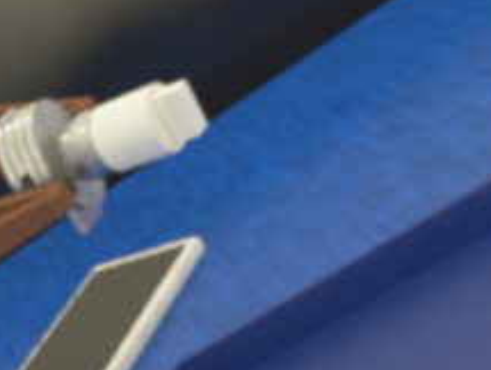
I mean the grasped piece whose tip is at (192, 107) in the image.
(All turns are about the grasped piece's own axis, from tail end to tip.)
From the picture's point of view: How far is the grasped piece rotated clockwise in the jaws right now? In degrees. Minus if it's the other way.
19
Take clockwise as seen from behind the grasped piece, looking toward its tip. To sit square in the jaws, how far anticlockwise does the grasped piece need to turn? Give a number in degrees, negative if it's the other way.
-19
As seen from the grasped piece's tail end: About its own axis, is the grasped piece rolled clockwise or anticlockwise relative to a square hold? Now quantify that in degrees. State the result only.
anticlockwise, 19°
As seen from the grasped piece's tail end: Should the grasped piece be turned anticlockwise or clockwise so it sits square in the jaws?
clockwise
